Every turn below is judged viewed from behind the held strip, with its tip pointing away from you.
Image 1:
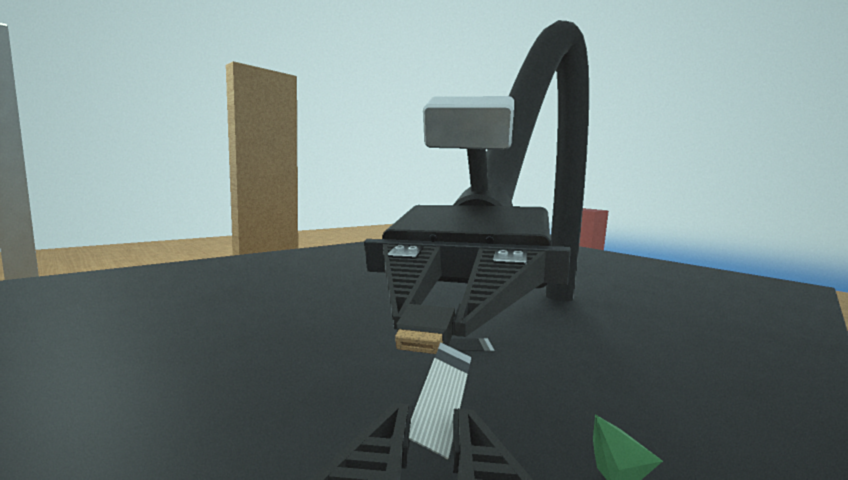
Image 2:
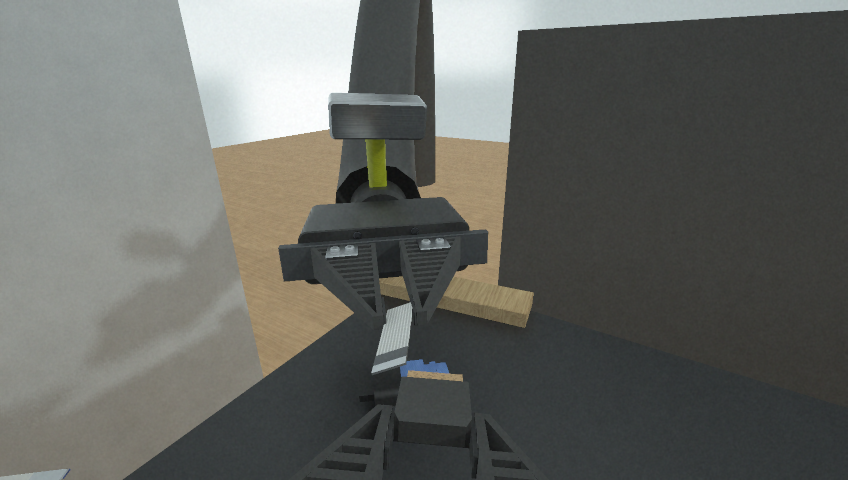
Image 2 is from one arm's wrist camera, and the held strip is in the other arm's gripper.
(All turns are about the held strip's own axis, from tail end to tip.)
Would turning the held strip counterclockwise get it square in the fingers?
yes
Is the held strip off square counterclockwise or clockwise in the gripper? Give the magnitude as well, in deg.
clockwise, 18.5°
